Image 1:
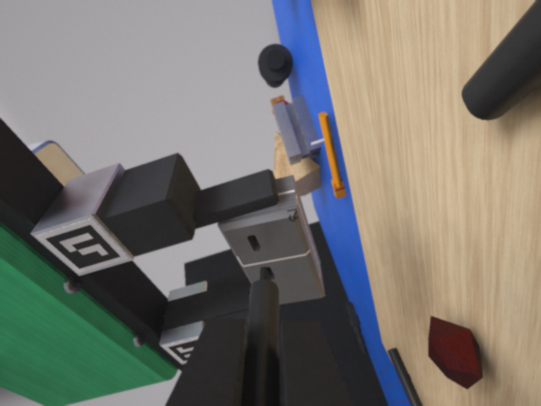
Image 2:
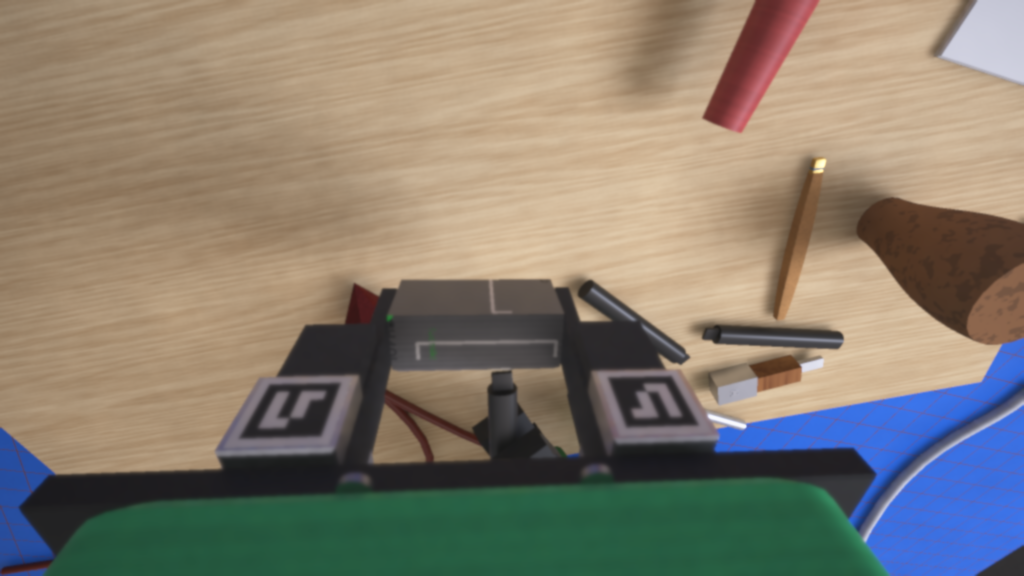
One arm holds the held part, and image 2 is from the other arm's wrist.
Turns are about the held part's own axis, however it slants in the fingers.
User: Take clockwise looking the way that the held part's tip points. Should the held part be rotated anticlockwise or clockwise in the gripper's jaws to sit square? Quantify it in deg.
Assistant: clockwise, 16°
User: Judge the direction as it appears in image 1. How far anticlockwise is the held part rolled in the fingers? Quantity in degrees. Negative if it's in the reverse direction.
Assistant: 16
